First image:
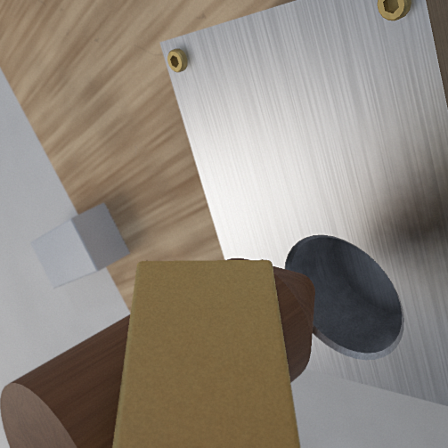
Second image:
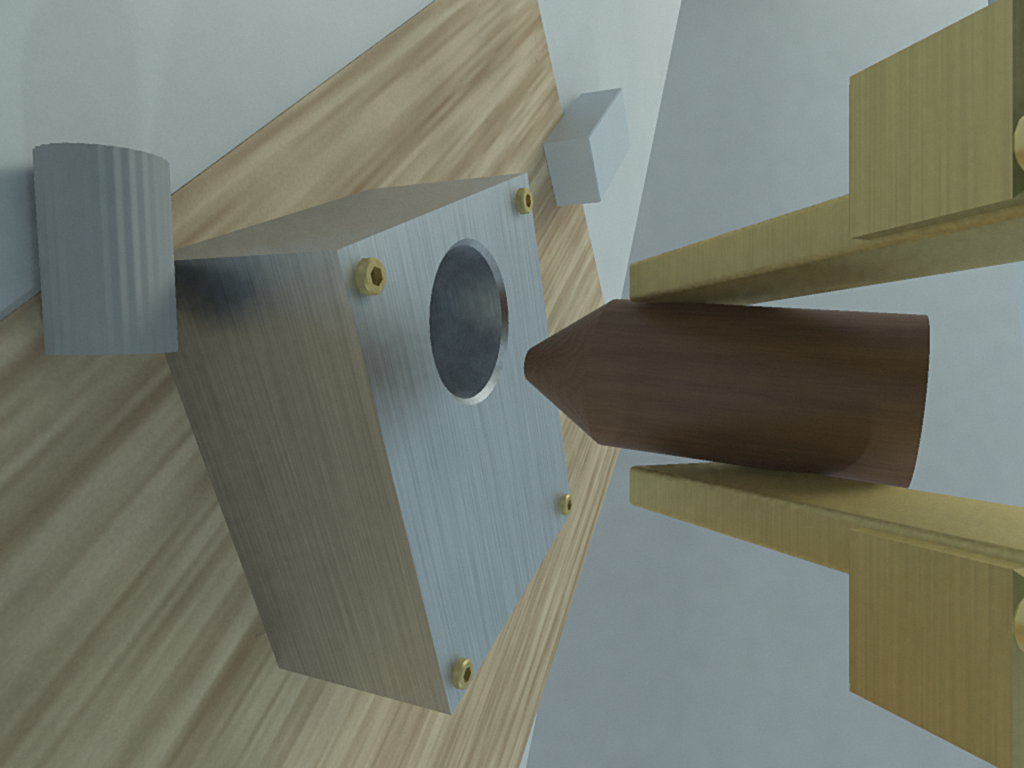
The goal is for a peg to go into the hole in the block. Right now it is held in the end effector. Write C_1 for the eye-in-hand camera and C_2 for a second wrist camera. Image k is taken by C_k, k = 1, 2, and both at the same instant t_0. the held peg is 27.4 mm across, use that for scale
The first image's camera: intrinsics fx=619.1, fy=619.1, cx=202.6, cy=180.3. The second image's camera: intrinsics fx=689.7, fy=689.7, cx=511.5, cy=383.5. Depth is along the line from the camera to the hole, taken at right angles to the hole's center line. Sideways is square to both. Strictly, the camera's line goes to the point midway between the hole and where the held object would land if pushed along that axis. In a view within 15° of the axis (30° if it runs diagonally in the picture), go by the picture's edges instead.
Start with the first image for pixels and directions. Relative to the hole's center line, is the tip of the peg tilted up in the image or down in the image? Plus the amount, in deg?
2 deg down

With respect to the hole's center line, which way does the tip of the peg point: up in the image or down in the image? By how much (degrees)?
2 deg down

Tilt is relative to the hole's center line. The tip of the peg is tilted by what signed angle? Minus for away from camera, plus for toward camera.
-4°
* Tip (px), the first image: (302, 287)
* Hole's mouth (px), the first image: (339, 298)
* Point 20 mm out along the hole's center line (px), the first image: (288, 342)
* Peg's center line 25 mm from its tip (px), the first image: (227, 339)
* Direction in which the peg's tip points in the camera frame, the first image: [0.69, -0.30, 0.66]
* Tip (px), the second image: (530, 364)
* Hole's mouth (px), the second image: (473, 322)
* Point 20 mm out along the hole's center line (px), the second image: (567, 322)
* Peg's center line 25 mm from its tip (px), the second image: (656, 377)
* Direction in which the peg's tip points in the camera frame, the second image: [-0.90, -0.10, 0.42]
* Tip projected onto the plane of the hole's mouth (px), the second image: (480, 363)
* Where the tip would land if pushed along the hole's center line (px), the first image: (331, 264)

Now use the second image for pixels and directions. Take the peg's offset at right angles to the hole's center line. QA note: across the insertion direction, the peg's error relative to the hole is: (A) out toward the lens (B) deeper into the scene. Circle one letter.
B

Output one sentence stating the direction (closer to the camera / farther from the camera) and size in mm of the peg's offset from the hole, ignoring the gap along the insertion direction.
The peg is 3.1 mm farther from the camera.
